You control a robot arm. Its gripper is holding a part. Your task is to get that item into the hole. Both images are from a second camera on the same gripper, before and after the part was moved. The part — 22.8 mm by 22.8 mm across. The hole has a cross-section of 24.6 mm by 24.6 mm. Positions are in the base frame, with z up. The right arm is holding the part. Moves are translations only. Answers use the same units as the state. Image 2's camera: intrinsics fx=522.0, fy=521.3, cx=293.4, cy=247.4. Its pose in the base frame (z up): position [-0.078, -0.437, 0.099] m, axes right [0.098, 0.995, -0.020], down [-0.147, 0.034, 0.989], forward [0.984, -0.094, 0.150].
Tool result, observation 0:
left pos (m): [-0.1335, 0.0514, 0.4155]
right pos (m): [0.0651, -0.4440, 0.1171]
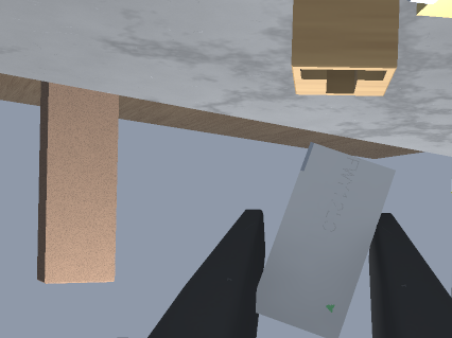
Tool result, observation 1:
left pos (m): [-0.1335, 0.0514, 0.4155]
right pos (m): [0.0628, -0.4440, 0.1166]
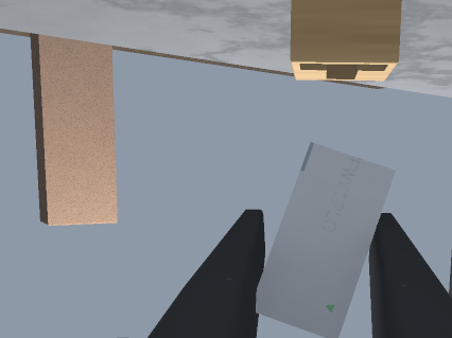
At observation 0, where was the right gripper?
[0.0651, -0.4440, 0.1171]
